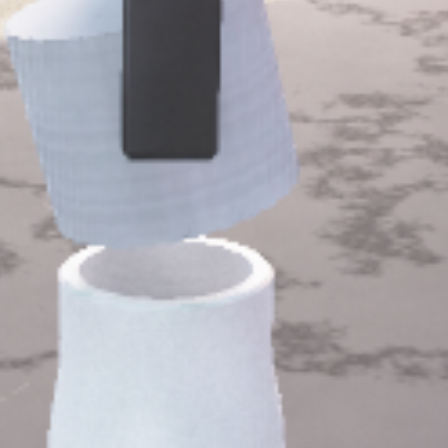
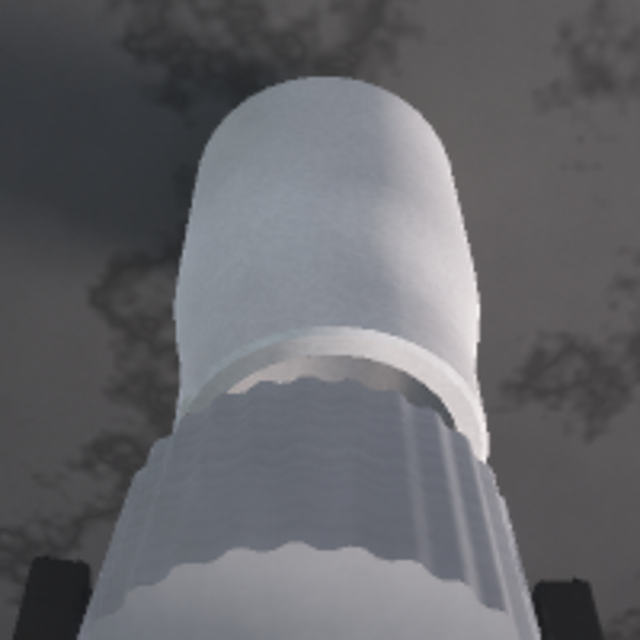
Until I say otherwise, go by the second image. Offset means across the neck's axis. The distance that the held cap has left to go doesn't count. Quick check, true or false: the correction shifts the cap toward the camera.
True
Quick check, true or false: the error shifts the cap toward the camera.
False
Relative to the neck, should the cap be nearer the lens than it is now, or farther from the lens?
Nearer
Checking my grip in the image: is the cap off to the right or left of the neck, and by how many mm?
Left, 1.6 mm
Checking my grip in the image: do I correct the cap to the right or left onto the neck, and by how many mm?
Right, 1.6 mm
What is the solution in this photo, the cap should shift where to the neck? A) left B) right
B
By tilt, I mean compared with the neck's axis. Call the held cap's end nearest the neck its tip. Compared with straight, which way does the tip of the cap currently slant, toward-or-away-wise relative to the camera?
Away from the camera
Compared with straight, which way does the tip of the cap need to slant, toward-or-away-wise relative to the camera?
Toward the camera
